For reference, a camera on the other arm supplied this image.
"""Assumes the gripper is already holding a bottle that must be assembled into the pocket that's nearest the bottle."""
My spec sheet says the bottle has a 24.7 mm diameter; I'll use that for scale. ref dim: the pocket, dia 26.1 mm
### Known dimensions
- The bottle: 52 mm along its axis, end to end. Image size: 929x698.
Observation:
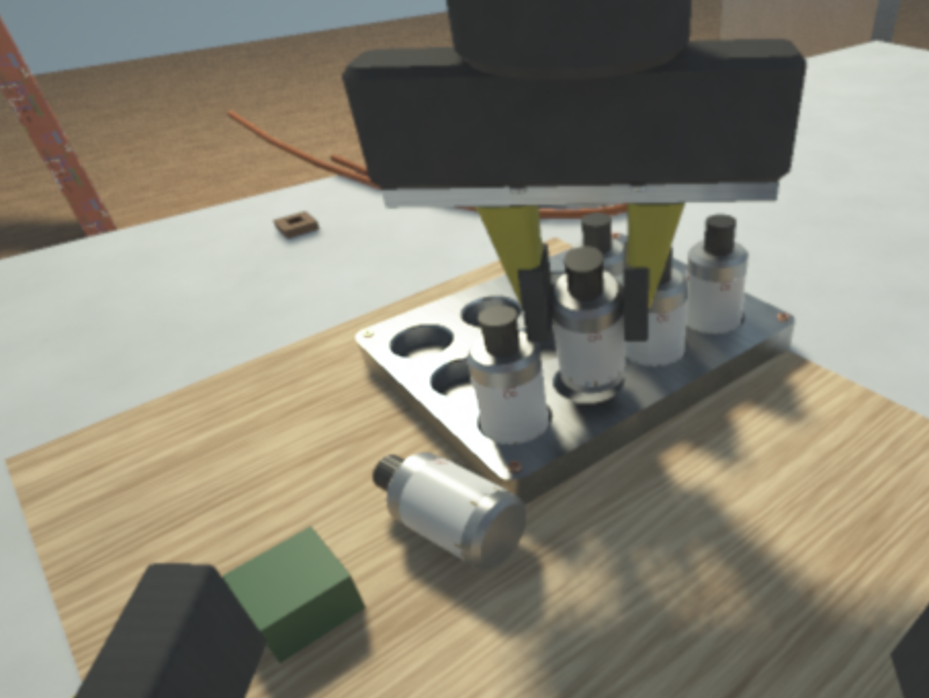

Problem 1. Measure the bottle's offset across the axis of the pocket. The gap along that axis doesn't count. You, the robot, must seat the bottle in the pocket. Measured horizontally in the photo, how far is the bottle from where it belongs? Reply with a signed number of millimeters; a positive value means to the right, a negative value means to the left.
+1.9 mm

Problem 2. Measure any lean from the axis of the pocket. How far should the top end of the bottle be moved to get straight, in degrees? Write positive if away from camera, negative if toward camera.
+12°

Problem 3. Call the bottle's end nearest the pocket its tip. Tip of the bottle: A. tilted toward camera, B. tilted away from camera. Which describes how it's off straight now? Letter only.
B

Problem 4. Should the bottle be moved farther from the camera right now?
Yes
